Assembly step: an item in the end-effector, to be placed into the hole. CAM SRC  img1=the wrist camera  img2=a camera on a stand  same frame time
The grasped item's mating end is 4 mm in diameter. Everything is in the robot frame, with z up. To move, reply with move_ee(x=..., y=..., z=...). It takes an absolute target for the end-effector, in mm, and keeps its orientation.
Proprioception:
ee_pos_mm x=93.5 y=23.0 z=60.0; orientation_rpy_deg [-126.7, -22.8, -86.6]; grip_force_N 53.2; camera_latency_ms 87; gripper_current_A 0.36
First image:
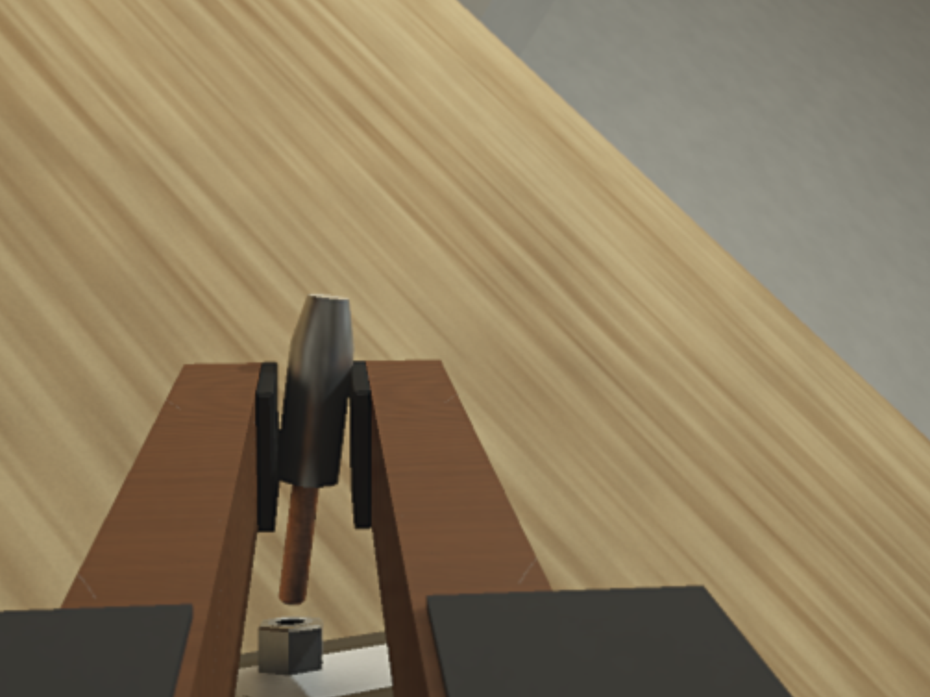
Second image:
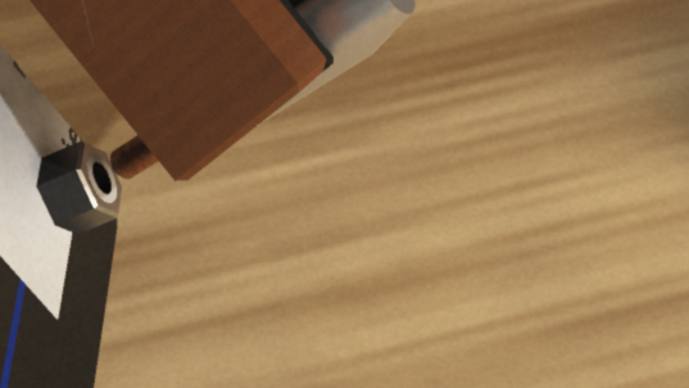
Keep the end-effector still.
move_ee(x=93.5, y=23.0, z=60.0)
